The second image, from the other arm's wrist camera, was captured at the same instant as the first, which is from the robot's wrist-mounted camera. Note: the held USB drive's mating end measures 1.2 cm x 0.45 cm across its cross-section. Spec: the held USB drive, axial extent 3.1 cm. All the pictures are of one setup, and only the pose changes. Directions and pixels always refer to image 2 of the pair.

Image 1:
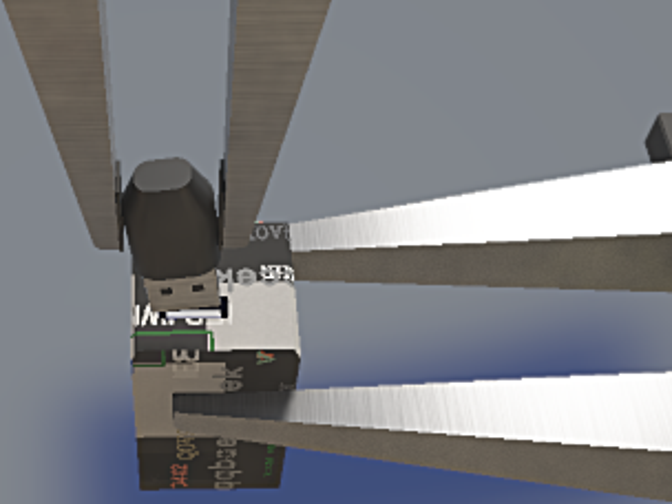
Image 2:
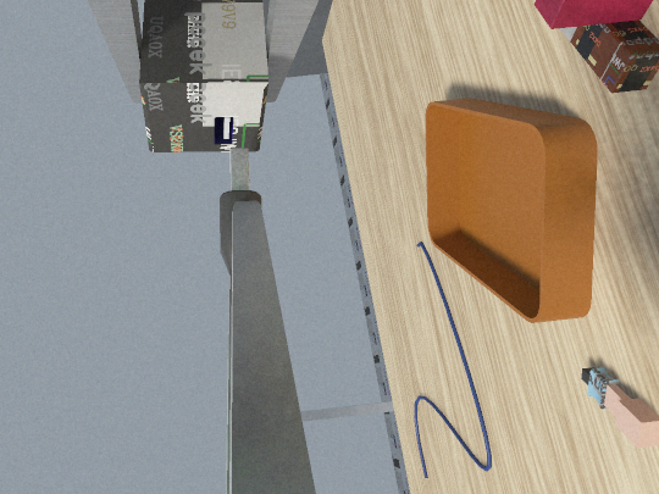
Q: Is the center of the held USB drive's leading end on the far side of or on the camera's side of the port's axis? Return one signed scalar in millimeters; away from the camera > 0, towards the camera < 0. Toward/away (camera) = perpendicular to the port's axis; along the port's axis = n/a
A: +1.8

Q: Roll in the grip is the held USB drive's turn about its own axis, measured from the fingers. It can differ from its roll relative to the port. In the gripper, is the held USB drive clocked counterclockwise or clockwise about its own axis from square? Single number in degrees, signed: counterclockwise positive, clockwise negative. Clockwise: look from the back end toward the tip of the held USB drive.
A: +2.0

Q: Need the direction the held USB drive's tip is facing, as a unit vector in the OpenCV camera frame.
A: [-0.01, -0.91, 0.40]

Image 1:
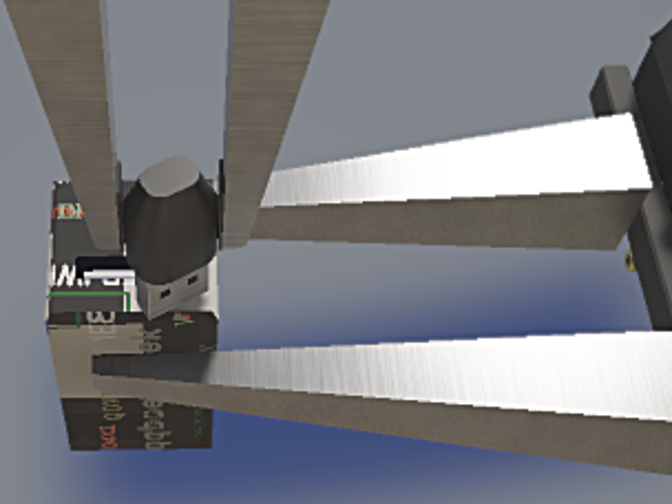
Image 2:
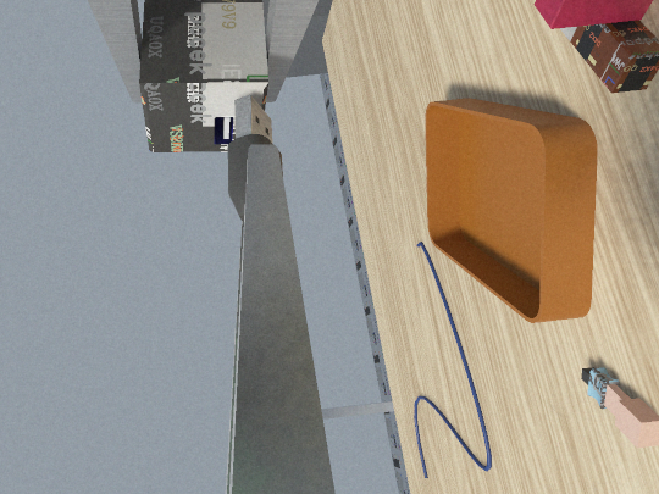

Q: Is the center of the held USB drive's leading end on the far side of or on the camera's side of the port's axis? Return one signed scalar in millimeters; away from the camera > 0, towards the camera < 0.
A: -10.2

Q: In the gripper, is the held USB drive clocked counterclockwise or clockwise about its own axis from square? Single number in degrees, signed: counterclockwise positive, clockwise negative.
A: +30.4

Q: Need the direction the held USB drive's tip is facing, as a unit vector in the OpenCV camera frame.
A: [0.00, -0.87, 0.50]

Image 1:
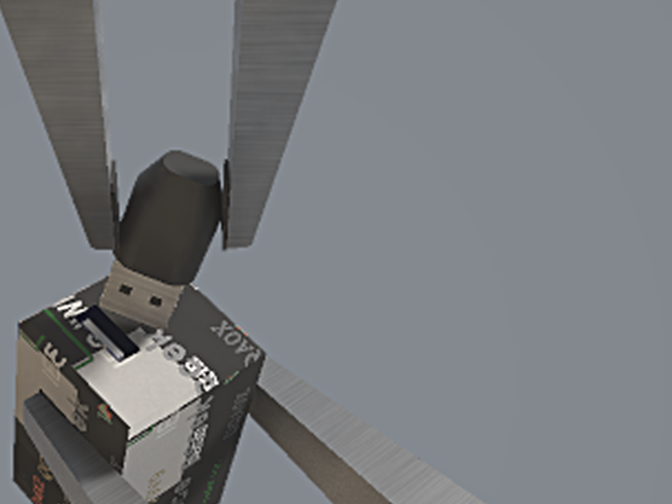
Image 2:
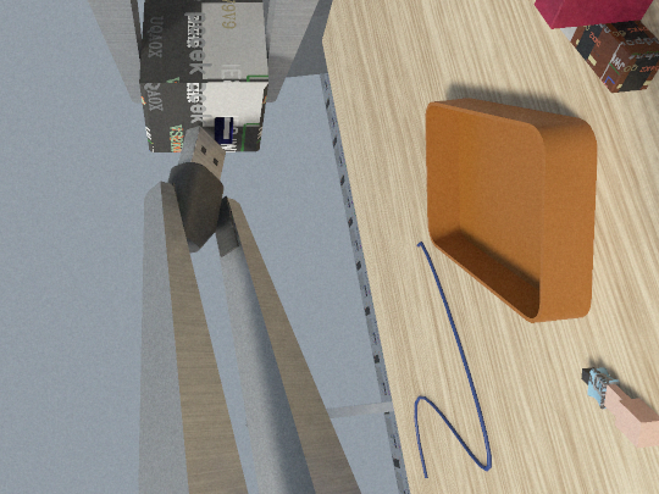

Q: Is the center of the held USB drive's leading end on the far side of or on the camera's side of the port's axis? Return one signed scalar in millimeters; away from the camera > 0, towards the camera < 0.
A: -1.2

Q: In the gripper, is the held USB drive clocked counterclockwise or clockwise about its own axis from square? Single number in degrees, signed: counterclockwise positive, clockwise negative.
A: -12.5

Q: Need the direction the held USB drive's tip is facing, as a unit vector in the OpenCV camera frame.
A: [0.18, -0.82, 0.54]

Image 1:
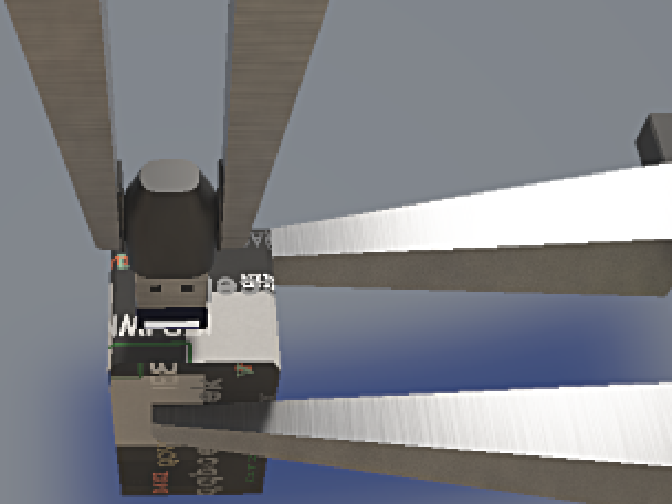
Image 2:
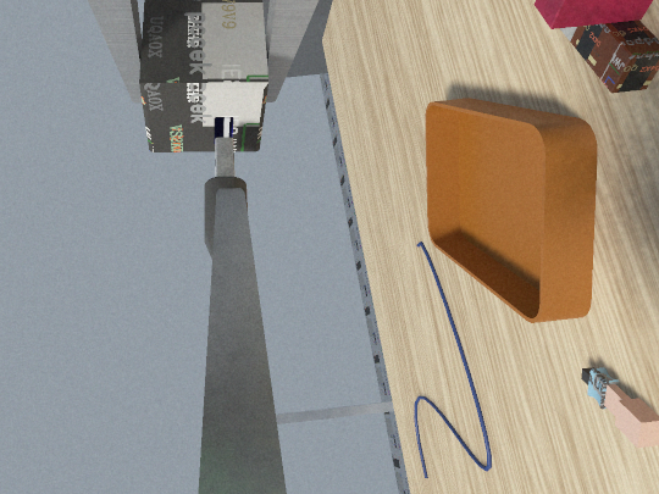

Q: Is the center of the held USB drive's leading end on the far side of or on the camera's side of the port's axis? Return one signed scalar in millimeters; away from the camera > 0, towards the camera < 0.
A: 0.0

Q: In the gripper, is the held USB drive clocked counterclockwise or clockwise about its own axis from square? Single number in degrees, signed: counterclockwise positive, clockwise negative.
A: 0.0

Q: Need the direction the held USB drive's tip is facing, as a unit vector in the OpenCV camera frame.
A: [-0.01, -0.86, 0.50]

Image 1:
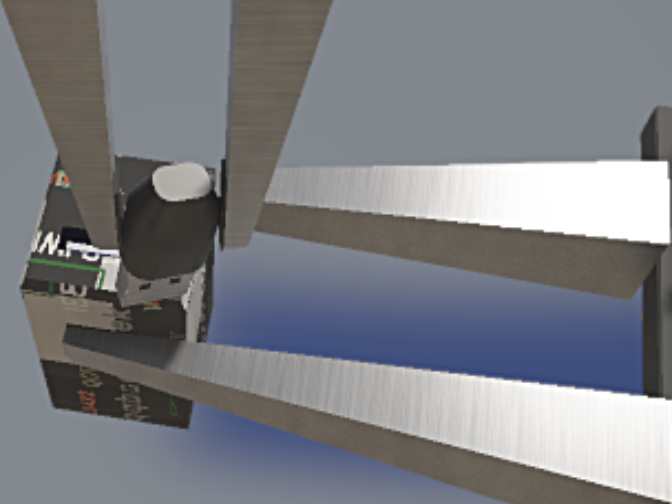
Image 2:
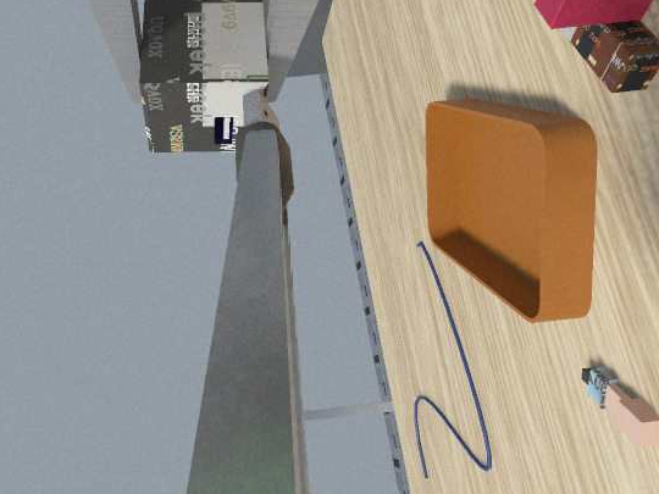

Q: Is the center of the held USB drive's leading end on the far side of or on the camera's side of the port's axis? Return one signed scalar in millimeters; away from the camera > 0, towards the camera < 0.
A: -11.4

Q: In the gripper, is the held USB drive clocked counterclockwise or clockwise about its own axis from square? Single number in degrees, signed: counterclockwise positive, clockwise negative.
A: +17.8

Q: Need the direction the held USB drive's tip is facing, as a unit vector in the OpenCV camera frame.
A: [0.02, -0.76, 0.65]
